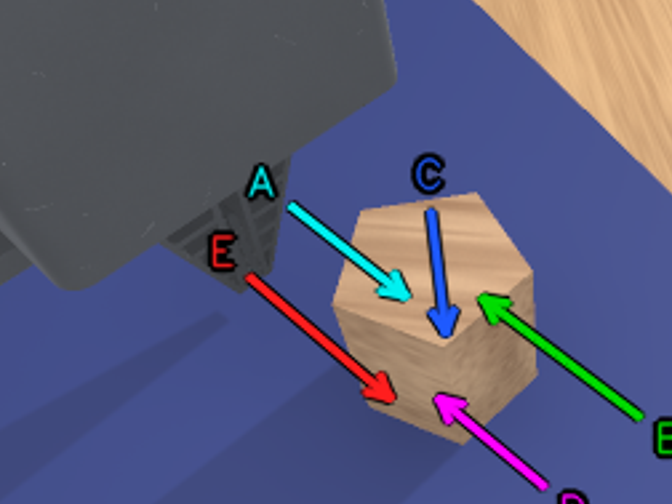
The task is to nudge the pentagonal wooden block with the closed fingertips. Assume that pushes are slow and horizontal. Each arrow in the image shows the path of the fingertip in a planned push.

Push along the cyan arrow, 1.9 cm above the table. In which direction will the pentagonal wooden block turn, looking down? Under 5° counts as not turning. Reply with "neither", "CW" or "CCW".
neither
